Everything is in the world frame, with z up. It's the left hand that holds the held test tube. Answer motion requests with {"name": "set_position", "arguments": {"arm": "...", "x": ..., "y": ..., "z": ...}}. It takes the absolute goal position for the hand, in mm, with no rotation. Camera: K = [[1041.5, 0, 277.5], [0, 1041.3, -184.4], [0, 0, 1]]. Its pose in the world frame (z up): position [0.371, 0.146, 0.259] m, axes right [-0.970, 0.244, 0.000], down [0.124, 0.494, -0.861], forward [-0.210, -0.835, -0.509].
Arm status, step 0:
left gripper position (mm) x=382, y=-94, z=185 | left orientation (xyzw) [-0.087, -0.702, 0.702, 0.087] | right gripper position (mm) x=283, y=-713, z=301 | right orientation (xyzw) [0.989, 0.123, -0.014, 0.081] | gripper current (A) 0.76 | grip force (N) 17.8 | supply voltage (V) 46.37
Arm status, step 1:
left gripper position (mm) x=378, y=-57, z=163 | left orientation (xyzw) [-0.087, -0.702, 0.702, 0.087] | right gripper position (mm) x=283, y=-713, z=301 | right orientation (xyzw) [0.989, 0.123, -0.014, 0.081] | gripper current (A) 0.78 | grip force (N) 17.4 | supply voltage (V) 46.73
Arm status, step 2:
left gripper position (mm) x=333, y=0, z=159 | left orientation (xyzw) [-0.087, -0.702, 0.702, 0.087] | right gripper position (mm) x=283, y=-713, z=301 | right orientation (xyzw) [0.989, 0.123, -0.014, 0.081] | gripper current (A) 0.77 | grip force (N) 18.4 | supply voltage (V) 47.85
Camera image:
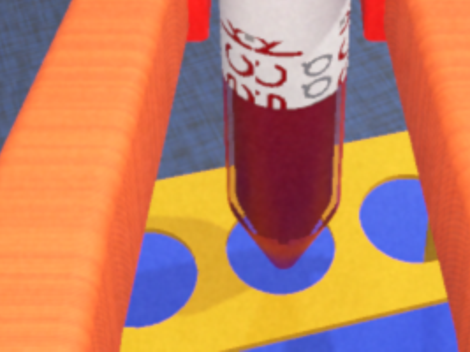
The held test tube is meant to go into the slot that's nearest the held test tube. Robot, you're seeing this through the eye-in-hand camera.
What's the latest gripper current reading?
0.77 A
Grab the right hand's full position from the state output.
x=283, y=-713, z=301
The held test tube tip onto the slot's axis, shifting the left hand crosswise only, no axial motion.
{"name": "set_position", "arguments": {"arm": "left", "x": 332, "y": -5, "z": 159}}
